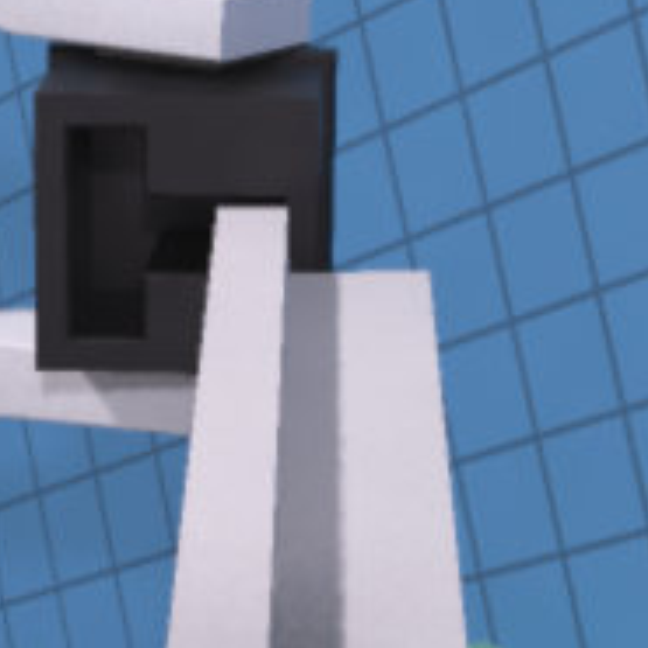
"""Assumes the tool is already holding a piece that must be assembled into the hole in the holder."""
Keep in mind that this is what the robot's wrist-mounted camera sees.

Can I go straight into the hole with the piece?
No. Swing the piece's tail end 9° up in the image, pivoting on its leading end. Shift the piece 14.6 mm left and 6.4 mm up in the image. Then slide it straight in.
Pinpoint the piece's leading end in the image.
[325, 306]
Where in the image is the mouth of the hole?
[175, 236]
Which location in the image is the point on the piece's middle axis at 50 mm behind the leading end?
[324, 529]
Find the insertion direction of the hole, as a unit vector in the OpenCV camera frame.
[0.00, -0.27, 0.96]
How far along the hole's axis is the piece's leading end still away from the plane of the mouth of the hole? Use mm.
Unclear when looking along the axis: probably 0 to 12 mm. A side view would help.
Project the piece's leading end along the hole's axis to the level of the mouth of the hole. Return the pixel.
[325, 300]
